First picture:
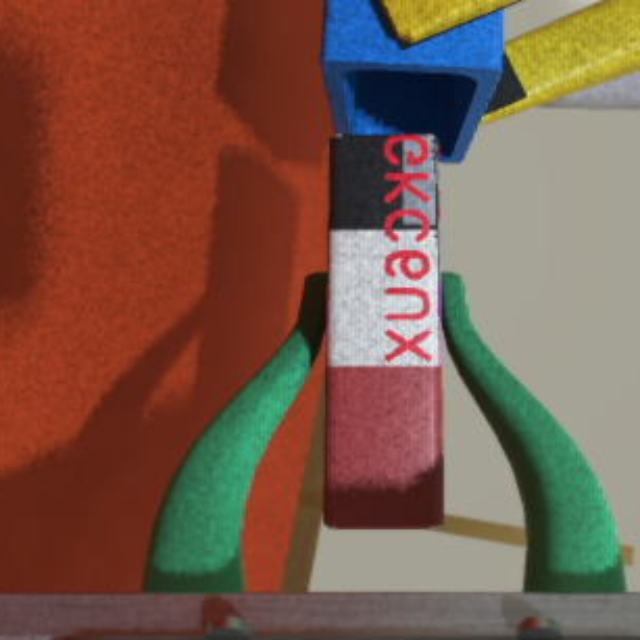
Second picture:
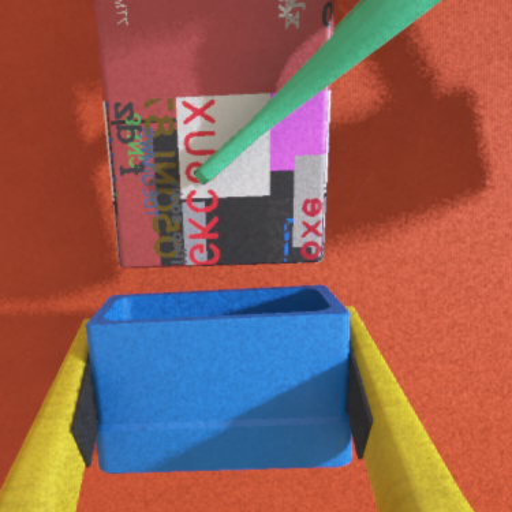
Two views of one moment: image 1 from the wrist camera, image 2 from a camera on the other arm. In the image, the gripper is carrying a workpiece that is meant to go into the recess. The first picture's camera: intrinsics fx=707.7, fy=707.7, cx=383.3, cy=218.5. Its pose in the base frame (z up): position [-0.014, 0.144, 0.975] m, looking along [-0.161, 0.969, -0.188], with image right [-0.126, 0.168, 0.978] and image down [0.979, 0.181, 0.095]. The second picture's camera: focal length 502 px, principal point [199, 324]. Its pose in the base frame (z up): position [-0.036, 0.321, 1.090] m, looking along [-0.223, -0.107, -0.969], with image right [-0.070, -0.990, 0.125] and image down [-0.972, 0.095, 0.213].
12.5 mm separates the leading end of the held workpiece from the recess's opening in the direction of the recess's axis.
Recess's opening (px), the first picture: [405, 122]
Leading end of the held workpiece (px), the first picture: [383, 172]
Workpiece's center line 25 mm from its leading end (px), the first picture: [383, 282]
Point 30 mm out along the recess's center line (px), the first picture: [399, 250]
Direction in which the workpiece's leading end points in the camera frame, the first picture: [0.00, -0.98, 0.20]
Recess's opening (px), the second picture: [216, 303]
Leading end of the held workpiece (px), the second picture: [220, 257]
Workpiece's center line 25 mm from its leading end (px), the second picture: [217, 168]
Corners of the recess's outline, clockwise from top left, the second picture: [119, 297], [315, 287], [334, 310], [100, 321]
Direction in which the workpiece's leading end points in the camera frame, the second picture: [0.04, 0.94, 0.35]
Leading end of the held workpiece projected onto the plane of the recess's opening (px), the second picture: [222, 299]
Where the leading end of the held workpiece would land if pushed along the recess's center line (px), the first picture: [386, 119]
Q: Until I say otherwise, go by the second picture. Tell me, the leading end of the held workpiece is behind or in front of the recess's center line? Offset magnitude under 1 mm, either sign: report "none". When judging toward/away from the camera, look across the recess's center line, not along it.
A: Behind
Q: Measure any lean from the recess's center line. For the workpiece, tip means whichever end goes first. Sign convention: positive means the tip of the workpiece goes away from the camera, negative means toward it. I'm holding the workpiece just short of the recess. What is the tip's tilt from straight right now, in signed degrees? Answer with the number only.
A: 3.0
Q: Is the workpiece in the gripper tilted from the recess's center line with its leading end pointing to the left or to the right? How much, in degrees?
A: 1.2° left
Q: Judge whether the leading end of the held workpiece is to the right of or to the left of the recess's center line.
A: Right
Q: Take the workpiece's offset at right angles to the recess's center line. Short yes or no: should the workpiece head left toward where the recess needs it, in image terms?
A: Yes
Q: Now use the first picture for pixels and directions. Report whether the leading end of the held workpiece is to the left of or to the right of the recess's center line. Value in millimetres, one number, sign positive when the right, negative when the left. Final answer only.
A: -4
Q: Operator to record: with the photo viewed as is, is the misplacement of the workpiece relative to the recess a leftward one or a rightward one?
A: Leftward
